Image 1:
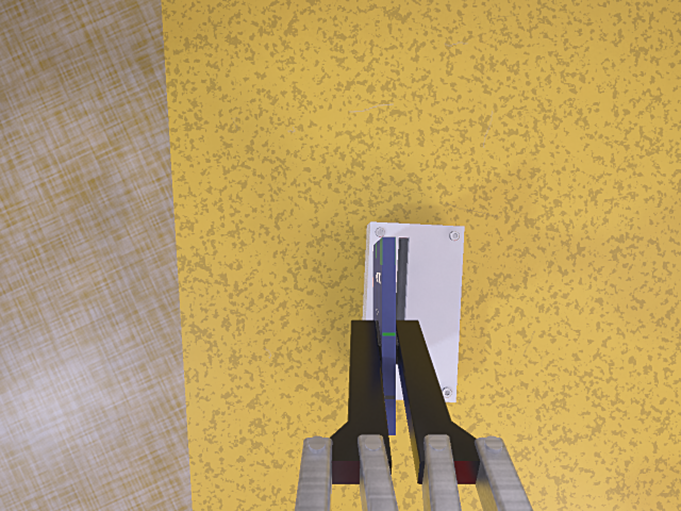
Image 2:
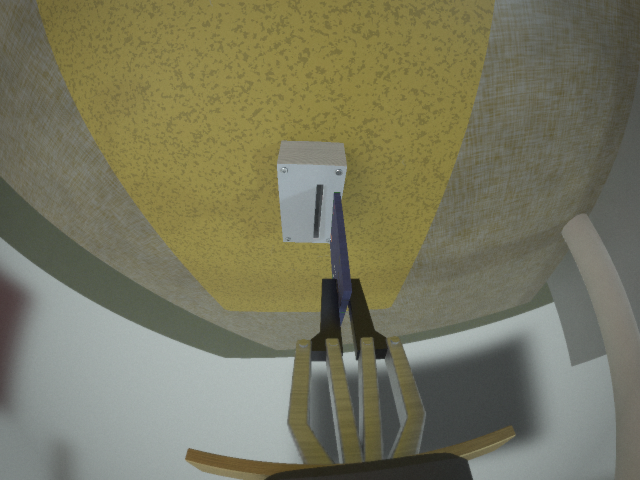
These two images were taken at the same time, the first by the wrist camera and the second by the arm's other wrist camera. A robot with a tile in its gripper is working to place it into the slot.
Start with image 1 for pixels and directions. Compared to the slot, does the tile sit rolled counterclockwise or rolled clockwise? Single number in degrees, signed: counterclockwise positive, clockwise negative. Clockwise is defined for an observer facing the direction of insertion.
3
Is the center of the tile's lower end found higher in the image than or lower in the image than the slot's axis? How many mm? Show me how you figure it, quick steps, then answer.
Leading end at [377, 311], slot at [400, 300]
Gap along the axis ≈ 11.9 mm
Pushed straight in, it lands at [375, 309]
Its miss has a component of 8.3 px toward the bottom of the picture
Scale that way ≈ 1.82 px/mm
Offset = 8.3 / 1.82 = 4.6 mm
So: lower, 4.6 mm
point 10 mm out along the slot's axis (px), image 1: [403, 302]
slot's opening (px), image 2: [317, 214]
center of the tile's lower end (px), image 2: [334, 221]
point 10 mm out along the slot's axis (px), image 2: [317, 223]
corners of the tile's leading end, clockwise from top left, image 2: [333, 191], [340, 191], [334, 244], [329, 244]
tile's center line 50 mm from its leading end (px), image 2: [339, 274]
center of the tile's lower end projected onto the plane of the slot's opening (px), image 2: [333, 211]
